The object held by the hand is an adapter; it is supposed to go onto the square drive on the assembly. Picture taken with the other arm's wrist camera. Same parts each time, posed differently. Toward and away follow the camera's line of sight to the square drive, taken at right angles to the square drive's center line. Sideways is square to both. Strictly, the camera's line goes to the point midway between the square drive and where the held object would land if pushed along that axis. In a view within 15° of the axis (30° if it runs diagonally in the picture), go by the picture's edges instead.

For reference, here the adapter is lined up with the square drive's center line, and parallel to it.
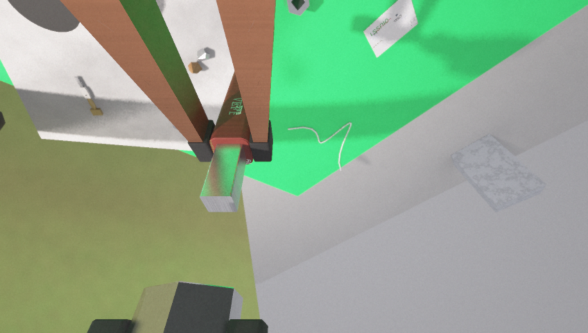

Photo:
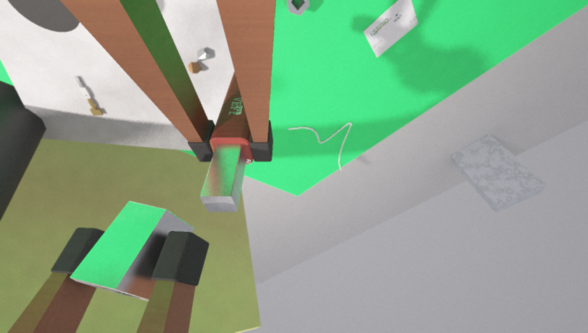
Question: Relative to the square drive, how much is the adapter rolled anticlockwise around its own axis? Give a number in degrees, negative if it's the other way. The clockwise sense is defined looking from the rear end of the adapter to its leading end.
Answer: 25
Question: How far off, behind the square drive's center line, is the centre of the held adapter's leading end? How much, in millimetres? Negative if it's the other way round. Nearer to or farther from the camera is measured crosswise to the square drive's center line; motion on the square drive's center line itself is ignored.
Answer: 19
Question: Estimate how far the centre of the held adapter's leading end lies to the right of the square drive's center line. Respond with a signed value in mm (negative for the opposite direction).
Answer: -20
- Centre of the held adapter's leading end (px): (161, 219)
